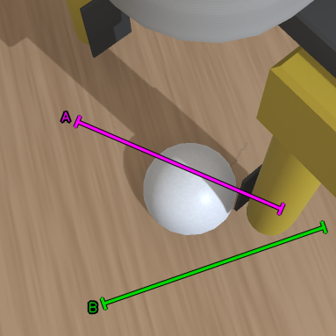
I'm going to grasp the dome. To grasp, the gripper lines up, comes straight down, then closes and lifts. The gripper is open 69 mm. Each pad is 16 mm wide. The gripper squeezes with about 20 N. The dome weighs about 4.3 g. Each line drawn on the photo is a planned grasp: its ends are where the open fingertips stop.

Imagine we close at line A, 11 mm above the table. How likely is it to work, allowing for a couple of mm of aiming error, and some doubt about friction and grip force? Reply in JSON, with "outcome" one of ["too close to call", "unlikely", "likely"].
{"outcome": "unlikely"}
